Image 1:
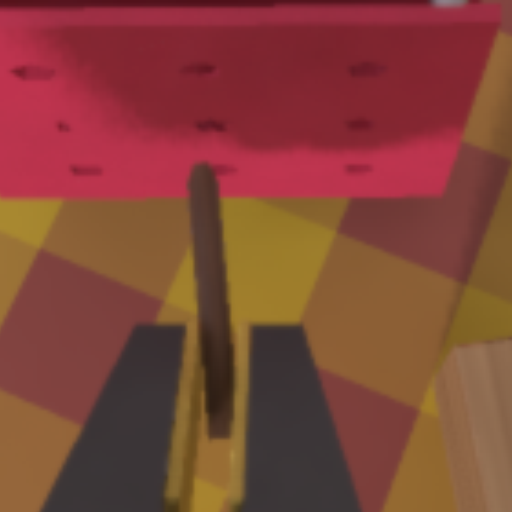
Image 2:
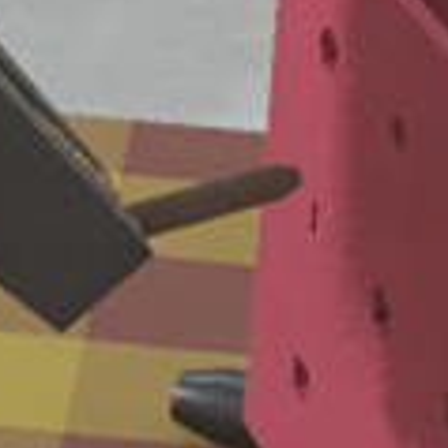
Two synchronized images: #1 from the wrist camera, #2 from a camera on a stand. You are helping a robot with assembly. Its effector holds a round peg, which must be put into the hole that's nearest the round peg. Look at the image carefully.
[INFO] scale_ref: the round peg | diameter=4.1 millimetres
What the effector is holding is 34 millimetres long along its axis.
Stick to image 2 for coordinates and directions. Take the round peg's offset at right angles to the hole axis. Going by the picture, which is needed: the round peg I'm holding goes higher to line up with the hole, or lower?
higher
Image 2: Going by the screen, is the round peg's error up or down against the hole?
The error is down on the screen.
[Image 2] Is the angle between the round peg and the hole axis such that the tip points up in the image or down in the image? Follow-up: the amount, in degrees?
Up, 9 degrees
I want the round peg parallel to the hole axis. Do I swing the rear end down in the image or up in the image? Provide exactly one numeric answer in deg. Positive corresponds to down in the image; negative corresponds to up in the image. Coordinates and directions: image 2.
-9
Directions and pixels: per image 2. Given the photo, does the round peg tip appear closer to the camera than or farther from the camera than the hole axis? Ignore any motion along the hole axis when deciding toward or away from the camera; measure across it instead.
Farther
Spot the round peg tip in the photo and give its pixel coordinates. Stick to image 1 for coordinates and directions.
[201, 163]
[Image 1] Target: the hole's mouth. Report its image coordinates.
[199, 71]
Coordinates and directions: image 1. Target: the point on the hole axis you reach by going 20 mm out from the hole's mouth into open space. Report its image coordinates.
[196, 221]
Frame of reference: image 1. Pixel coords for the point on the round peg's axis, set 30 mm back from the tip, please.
[221, 401]
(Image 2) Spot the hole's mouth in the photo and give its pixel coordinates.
[396, 135]
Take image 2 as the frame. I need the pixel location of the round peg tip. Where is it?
[298, 175]
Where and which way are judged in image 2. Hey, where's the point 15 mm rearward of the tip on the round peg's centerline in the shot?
[172, 211]
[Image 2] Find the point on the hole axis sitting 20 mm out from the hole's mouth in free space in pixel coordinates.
[225, 152]
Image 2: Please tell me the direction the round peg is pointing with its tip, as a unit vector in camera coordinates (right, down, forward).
[0.91, -0.20, 0.37]
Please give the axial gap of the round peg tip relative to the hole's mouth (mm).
11.3 mm
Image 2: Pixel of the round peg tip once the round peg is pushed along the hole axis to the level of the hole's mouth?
[394, 165]
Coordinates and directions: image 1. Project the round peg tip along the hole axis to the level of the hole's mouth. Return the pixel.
[203, 81]
